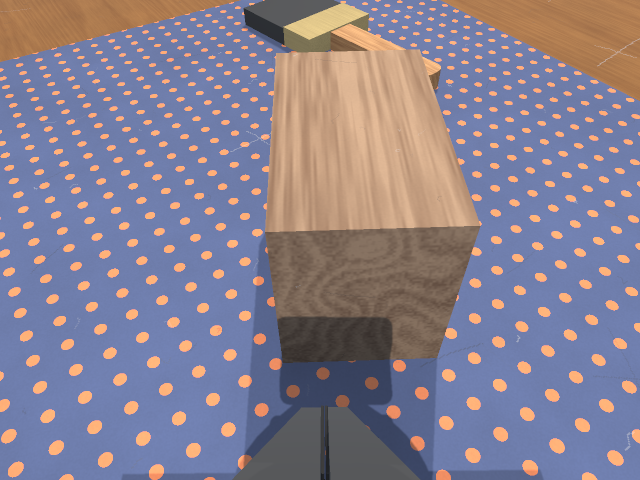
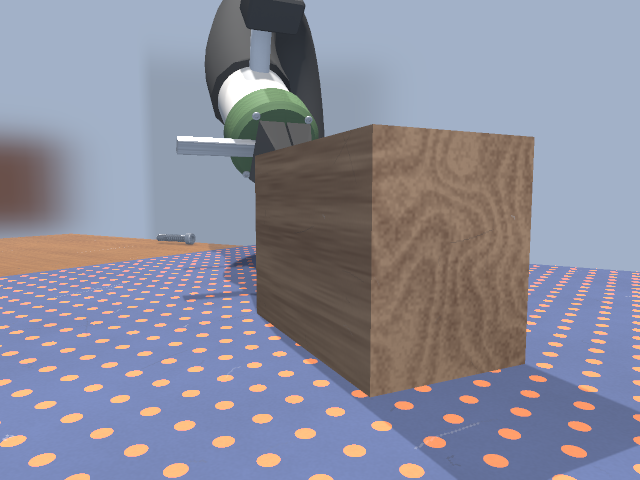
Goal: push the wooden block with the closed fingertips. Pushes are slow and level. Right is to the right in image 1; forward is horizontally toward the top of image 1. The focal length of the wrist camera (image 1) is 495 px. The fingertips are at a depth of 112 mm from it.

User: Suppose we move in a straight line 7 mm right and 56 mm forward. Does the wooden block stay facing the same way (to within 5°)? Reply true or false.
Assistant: true

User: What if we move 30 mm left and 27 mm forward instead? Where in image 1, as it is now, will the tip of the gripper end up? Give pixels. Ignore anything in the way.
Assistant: (210, 331)
